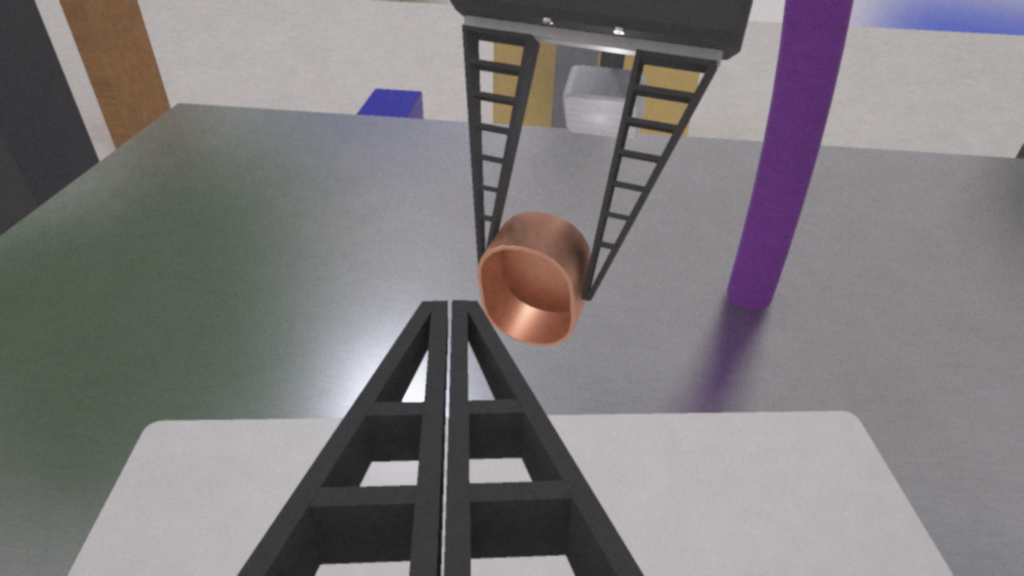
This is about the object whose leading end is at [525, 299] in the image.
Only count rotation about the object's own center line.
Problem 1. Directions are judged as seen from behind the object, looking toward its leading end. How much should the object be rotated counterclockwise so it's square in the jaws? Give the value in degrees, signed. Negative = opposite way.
+5
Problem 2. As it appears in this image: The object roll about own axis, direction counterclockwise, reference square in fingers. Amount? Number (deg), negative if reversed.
+5
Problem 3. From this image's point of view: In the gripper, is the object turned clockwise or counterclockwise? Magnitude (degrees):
5° counterclockwise
